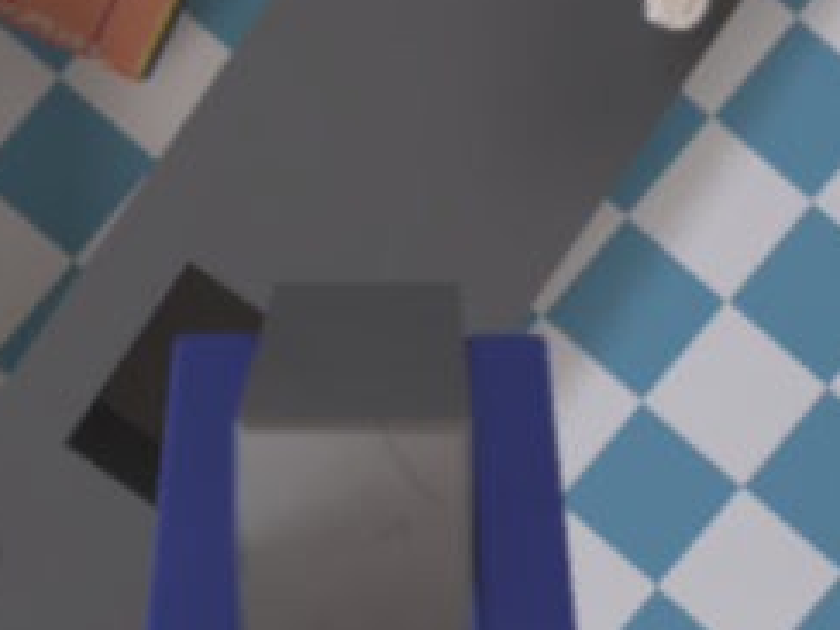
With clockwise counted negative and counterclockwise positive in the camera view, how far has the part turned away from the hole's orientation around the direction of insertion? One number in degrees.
+34°

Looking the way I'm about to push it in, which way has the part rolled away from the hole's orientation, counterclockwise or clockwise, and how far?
Counterclockwise, 34°.

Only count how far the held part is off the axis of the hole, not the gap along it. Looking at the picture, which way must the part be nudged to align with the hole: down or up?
Down

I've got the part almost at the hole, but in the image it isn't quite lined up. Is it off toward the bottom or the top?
top

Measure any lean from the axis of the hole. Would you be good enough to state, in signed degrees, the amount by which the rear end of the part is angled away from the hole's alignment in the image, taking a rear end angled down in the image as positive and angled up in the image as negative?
+6°

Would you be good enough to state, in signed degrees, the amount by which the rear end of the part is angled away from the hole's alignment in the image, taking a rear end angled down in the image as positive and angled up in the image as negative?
+6°

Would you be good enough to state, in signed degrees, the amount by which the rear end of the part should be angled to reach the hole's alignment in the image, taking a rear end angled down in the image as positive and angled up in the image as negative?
-6°

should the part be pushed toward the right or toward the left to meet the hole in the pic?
toward the left

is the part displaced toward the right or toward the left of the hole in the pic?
toward the right
